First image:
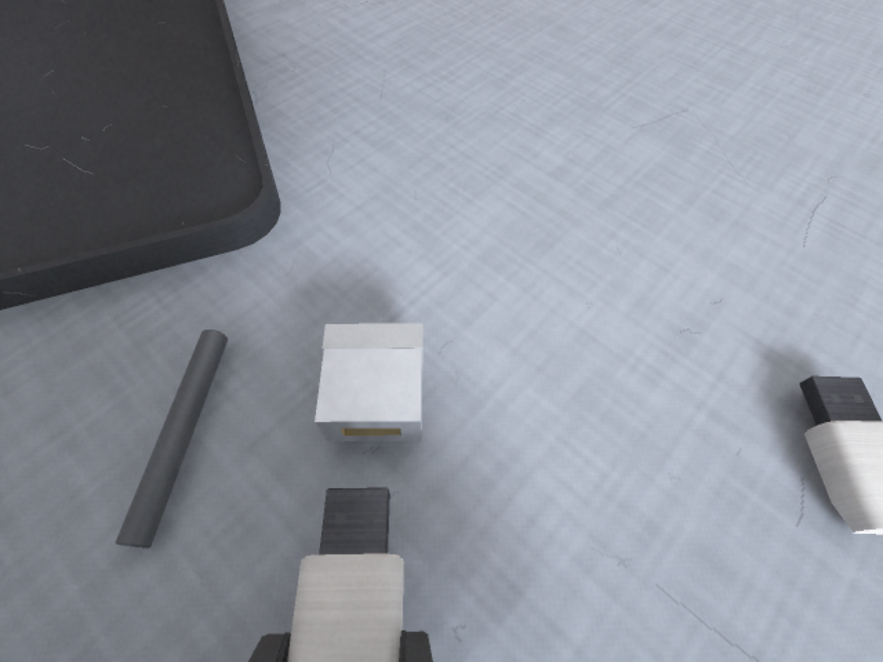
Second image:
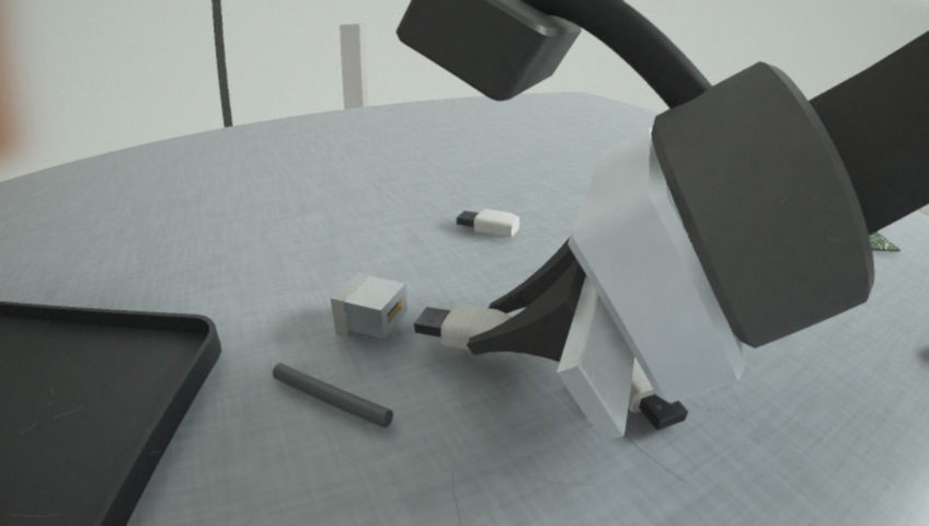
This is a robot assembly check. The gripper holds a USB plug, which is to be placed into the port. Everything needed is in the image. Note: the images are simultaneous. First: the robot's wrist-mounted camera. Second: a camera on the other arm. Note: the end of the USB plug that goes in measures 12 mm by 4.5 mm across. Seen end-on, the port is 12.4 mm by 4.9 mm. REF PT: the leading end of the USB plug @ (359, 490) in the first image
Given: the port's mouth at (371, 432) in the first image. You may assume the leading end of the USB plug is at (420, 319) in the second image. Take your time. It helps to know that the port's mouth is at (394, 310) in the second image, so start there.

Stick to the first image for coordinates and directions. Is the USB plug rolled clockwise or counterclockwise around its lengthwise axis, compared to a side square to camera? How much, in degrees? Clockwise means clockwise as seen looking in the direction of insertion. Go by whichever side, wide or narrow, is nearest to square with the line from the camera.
10° counterclockwise
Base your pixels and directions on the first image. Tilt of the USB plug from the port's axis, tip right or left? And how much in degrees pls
0°
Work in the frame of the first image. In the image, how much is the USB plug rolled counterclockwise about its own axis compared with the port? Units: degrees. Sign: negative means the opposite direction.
+1
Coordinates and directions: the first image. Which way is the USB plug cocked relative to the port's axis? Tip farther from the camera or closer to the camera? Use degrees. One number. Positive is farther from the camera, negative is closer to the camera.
+3
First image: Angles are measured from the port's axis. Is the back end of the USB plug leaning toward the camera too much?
Yes
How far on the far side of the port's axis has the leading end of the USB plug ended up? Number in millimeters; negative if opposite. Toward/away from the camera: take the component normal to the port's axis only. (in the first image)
0
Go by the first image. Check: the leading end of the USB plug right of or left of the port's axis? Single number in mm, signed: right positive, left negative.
-2
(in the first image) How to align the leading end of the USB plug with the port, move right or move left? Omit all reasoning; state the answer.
right
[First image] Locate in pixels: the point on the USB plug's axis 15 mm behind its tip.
(352, 576)
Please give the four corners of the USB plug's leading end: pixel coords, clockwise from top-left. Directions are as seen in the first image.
(326, 488), (388, 487), (390, 493), (331, 494)
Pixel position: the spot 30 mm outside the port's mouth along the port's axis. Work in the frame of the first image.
(361, 596)
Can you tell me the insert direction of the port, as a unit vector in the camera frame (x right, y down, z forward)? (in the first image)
[-0.01, -0.86, 0.50]
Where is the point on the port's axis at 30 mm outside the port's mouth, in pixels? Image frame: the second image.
(466, 326)
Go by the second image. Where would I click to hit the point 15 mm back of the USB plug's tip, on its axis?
(457, 325)
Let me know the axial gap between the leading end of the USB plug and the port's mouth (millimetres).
12
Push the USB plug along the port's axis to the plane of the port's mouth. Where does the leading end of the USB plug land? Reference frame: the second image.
(392, 313)
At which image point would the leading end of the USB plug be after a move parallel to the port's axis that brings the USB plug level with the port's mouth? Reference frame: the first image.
(363, 432)
